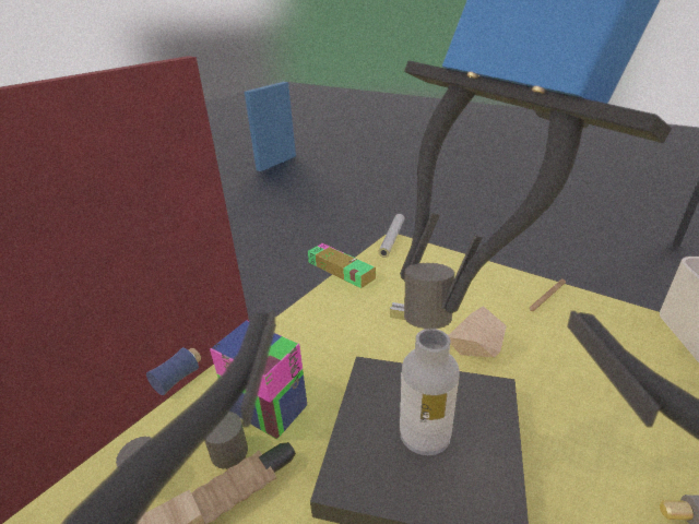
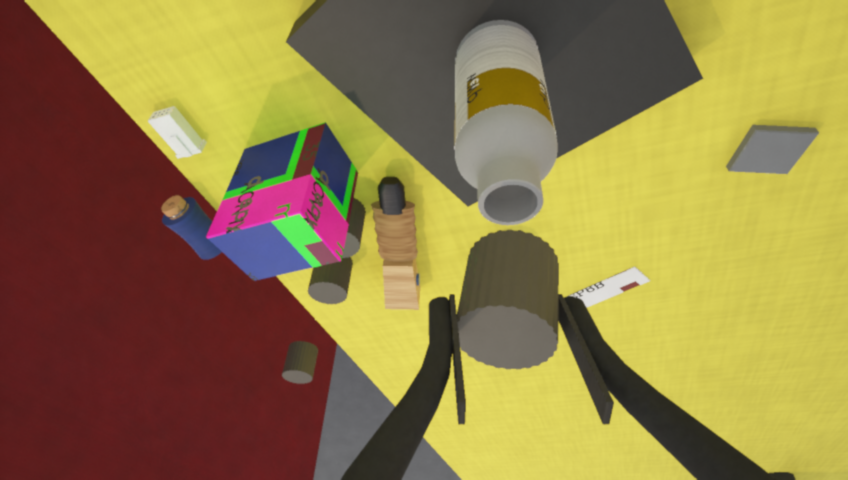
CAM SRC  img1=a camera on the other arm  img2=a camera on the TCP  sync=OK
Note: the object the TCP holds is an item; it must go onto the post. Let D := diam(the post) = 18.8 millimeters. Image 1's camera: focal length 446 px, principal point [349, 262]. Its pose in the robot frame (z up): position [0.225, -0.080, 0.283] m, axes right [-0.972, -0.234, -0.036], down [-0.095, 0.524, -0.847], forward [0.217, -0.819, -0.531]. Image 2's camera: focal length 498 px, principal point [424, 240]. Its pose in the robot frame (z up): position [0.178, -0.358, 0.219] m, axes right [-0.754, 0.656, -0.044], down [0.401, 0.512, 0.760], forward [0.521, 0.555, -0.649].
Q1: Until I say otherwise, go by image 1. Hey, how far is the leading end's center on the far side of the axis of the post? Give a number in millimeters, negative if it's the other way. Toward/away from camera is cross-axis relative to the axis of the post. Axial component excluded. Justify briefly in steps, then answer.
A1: Image 1: leading end at [428, 317], post at [432, 339]
Image 2: leading end at [512, 263], post at [510, 204]
Let g be the gap along the axis, d the offset away from image 1's camera, and s the offset to the right in image 1
s ≈ -3.5 mm
In image 1 it looks 10.7 mm out along the axis: 0.75 g + 0.66 d + 0.01 s = 10.7
In image 2 it looks 16.1 mm out along the axis: 0.72 g - 0.59 d - 0.37 s = 16.1
Solving: g = 17.5 mm, d = -3.7 mm
Final answer: -3.7
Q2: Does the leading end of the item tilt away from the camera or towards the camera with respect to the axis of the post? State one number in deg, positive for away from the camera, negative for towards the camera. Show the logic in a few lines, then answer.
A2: Leading end at [428, 317]
20 mm back along its center line: [429, 282]
If it were straight, that would be at [430, 286]
The difference has a component of 4.3 px away from the camera
At about 1.14 px/mm, that's 4.3 / 1.14 = 3.8 mm
Its tail end leans asin(3.8 / 20) = 11° that way, so its leading end points towards the camera
Final answer: -11
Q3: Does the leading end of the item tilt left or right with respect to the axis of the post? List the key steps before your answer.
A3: Leading end at [428, 317]
20 mm back along its center line: [429, 282]
If it were straight, that would be at [430, 286]
The difference has a component of 1.5 px left
At about 2.04 px/mm, that's 1.5 / 2.04 = 0.7 mm
Its tail end leans asin(0.7 / 20) = 2° that way, so its leading end points right
Final answer: Right
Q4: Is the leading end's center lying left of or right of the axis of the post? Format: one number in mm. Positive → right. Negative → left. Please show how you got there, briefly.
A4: Leading end at [428, 317], post at [432, 339]
Gap along the axis ≈ 17.7 mm
Pushed straight on, it lands at [426, 343]
Its miss has a component of 6.5 px left
Scale that way ≈ 1.88 px/mm
Offset = 6.5 / 1.88 = 3.5 mm
Final answer: -3.5
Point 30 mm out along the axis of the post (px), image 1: [436, 294]
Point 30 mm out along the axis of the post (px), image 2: [518, 289]
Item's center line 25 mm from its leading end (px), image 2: [505, 336]
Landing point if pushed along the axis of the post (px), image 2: [508, 216]
